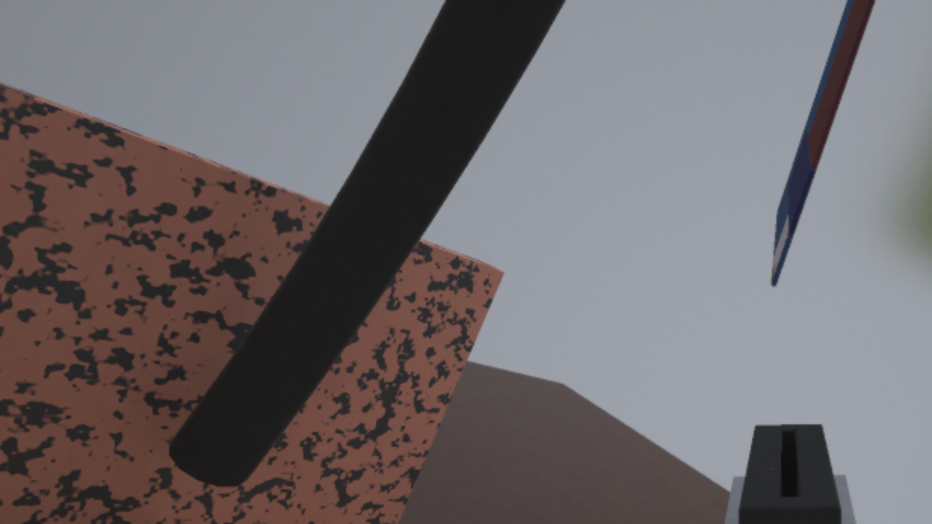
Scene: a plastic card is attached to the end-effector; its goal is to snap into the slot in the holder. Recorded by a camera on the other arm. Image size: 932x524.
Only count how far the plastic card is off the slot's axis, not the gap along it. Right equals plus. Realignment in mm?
1.8 mm

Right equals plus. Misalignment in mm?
-1.8 mm

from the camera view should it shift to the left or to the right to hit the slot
to the right

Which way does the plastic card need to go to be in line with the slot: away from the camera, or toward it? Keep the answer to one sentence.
It needs to go toward the camera.

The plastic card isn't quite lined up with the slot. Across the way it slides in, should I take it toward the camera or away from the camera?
toward

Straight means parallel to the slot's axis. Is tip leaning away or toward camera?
away

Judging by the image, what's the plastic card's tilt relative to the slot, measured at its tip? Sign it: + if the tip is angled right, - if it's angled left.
-20°
